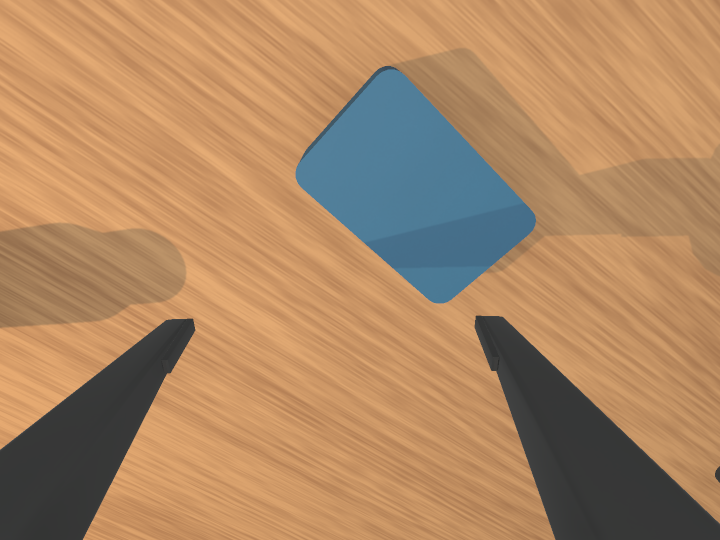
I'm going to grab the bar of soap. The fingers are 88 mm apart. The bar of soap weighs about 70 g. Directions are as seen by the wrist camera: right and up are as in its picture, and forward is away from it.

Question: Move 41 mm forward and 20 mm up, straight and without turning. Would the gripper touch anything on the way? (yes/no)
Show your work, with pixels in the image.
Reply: Path of the gripper's tip: [334, 322] to [340, 260]
Height above the table: 57 mm to 11 mm
After 34 mm, a finger hits the bar of soap at [455, 277].
Answer: yes

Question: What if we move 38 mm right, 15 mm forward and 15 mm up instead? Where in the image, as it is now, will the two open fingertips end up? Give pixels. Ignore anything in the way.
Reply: [318, 275] and [572, 272]

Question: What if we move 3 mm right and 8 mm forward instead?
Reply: [212, 321] and [478, 318]

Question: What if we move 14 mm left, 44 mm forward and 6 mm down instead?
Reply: [198, 325] and [414, 323]

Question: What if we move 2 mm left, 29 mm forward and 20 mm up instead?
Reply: [215, 261] and [449, 258]

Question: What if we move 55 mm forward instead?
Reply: [239, 309] and [443, 307]
